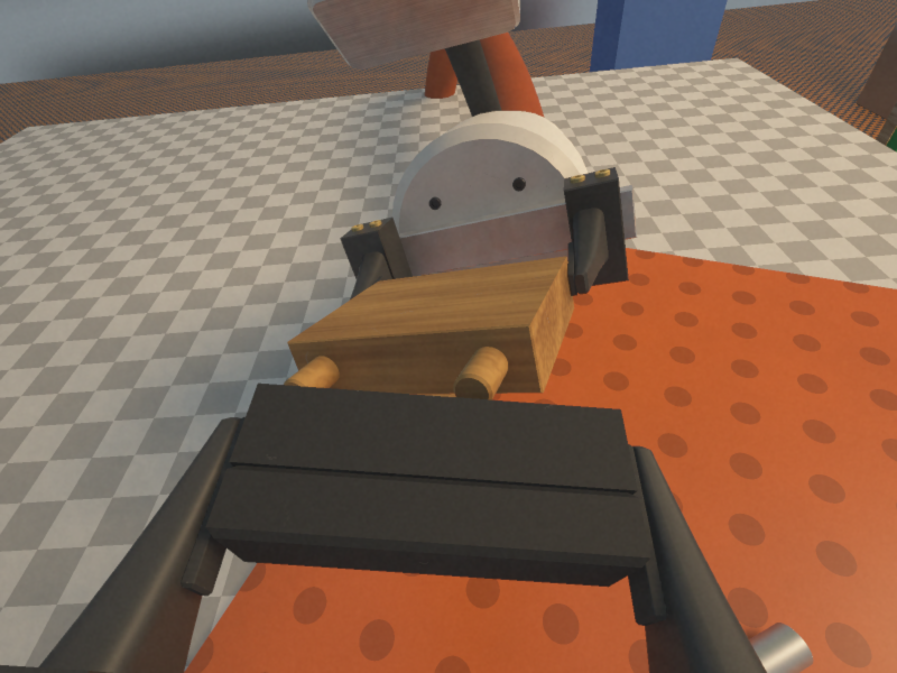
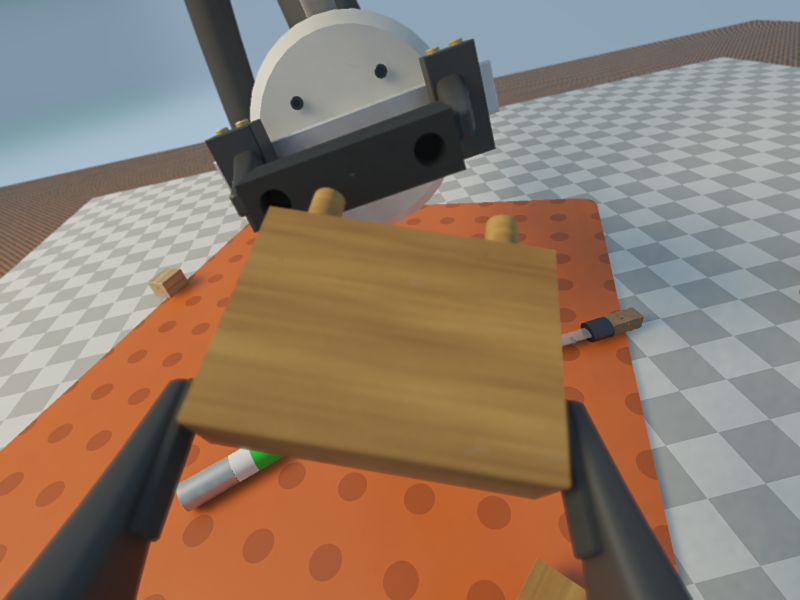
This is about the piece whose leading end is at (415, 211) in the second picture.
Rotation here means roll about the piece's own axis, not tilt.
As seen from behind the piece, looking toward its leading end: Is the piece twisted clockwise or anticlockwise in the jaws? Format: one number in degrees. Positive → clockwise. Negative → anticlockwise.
0
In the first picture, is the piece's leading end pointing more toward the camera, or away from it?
toward
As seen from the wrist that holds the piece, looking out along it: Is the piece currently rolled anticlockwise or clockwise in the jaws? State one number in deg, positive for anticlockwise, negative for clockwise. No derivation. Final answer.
0
